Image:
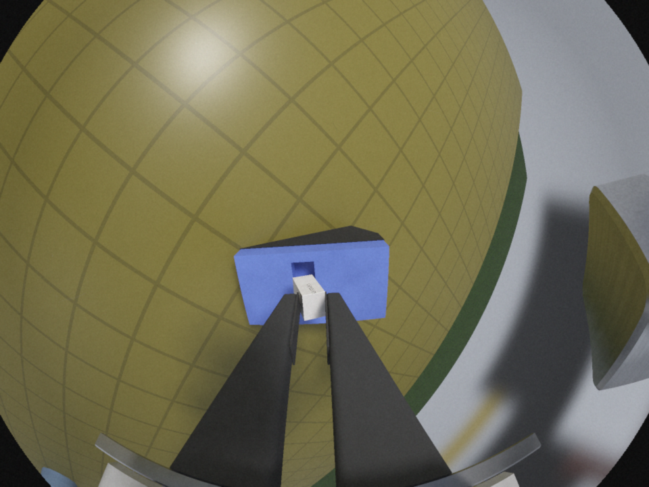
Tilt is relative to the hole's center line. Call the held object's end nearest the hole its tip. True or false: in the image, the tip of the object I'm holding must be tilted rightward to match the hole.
True

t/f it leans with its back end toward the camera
true

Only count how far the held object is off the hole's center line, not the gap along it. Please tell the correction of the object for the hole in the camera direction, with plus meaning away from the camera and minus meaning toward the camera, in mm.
-1.2 mm
